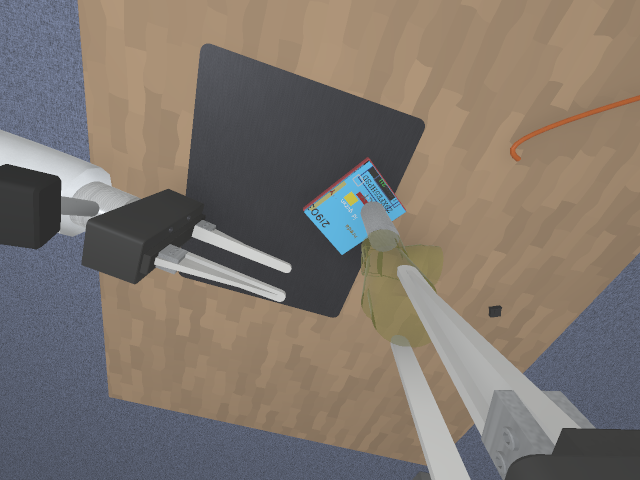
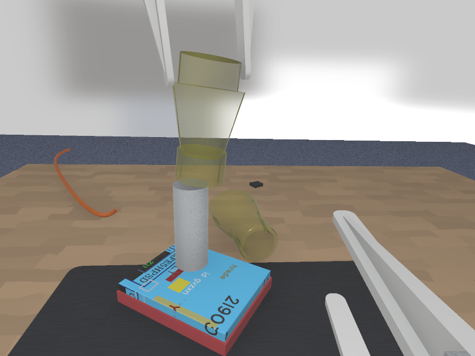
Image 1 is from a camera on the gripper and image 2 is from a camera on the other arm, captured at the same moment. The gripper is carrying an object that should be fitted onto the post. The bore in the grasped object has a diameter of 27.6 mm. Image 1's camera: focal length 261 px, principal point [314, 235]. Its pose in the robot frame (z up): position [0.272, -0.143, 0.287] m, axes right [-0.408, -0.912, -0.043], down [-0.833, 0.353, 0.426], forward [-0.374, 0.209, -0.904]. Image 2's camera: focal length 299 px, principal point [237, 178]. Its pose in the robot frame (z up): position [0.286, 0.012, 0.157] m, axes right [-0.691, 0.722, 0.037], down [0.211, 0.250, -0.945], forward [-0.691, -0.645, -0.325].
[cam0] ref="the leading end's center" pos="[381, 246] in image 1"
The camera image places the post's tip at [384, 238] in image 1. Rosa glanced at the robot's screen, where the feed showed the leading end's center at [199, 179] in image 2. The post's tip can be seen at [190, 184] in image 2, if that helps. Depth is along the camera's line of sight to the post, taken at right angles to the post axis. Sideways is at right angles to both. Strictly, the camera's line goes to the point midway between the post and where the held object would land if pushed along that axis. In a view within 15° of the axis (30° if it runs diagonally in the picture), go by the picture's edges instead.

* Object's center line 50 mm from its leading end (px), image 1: [393, 286]
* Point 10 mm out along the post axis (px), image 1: [386, 244]
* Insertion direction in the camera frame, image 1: [0.04, -0.43, 0.90]
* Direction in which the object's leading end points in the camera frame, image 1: [0.05, -0.52, 0.85]
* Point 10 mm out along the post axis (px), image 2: [190, 170]
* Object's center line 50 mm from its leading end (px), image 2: [206, 109]
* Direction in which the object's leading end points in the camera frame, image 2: [-0.14, 0.95, 0.29]
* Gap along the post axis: 0.37 cm
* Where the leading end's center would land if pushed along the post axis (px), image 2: [199, 184]
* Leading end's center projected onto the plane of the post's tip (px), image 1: [380, 244]
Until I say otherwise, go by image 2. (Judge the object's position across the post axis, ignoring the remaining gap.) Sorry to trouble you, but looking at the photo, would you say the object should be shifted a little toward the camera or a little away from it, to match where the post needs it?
away
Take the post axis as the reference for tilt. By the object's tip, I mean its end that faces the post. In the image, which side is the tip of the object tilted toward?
Left
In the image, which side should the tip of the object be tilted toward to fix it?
Right
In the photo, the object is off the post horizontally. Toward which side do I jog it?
The left side
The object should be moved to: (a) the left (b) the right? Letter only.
a
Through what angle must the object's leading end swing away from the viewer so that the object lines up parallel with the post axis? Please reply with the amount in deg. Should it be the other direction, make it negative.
1
